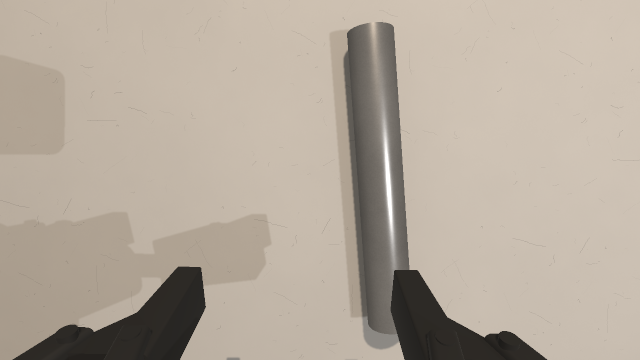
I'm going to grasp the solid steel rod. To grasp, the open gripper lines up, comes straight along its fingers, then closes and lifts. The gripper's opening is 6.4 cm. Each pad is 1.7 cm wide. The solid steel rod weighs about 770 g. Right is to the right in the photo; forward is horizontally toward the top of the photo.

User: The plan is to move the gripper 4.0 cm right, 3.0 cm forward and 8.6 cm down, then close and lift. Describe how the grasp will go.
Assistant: It's held firmly, and lifts cleanly.

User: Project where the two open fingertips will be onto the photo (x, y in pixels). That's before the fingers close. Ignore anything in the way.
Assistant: [321, 182] and [430, 183]

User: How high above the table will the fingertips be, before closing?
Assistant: 1.4 cm
